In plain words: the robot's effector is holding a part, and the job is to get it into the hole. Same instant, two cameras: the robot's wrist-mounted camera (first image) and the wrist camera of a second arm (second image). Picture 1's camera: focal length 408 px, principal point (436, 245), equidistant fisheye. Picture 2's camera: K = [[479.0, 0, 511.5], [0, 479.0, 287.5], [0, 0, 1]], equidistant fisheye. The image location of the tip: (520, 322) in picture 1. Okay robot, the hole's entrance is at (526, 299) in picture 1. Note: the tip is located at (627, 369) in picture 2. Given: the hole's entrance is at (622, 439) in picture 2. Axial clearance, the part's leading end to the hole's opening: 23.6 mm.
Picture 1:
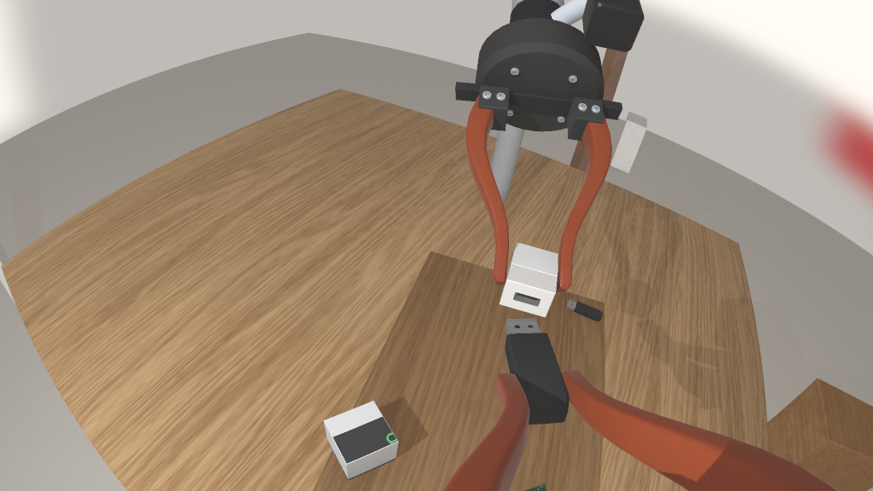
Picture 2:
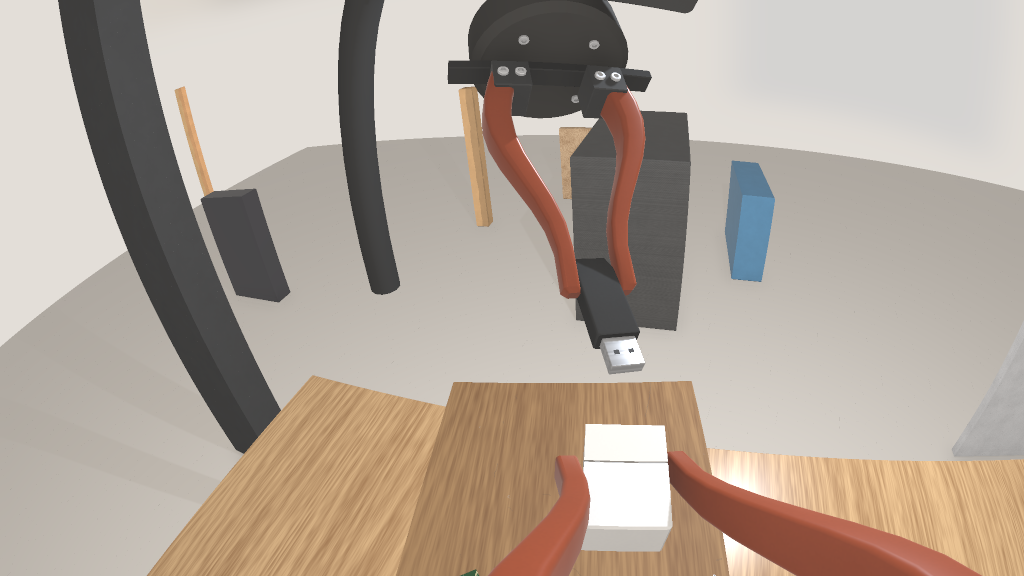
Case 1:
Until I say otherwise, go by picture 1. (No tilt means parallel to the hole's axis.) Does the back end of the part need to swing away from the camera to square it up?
Yes

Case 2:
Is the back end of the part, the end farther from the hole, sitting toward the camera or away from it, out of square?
Toward the camera

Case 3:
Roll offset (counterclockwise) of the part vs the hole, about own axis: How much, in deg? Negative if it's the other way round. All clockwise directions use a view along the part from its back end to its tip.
8

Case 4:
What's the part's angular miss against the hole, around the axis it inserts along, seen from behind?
8 degrees counterclockwise

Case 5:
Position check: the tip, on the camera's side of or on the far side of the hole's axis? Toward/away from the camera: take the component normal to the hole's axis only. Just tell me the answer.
Camera's side

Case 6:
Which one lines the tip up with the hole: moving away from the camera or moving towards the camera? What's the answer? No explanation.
Away

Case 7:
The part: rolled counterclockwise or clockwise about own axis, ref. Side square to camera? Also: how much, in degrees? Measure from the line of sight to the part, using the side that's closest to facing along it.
Clockwise, 20 degrees

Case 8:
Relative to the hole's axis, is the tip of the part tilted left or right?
Left

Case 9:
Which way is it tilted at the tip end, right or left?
left
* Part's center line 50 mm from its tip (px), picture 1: (546, 415)
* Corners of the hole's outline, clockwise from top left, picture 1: (515, 291), (540, 299), (538, 306), (512, 299)
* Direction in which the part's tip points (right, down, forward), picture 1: [0.00, -0.43, 0.91]
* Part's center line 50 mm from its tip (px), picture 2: (588, 265)
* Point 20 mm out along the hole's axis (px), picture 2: (621, 390)
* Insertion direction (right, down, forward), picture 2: [-0.14, 0.59, -0.80]
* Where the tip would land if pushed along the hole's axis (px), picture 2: (630, 426)
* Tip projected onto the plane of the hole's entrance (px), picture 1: (527, 287)

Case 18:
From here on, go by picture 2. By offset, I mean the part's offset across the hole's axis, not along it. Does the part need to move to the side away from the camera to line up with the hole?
Yes
